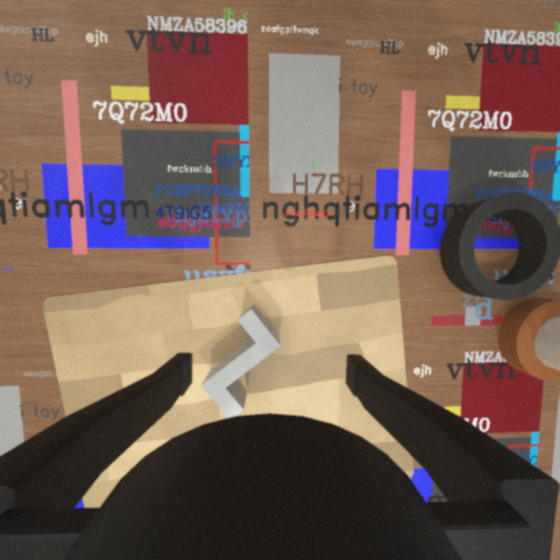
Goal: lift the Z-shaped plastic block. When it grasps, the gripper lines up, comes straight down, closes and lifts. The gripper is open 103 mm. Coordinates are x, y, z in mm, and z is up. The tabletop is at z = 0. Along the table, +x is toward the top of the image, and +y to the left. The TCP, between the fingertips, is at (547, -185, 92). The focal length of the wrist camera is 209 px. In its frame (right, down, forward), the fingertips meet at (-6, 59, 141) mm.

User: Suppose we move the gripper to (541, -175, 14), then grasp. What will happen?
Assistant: It's held firmly, and lifts cleanly.

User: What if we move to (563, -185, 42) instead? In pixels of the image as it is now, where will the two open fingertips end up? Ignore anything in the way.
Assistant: (213, 322) and (327, 324)

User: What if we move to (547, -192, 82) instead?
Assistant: (207, 360) and (349, 361)
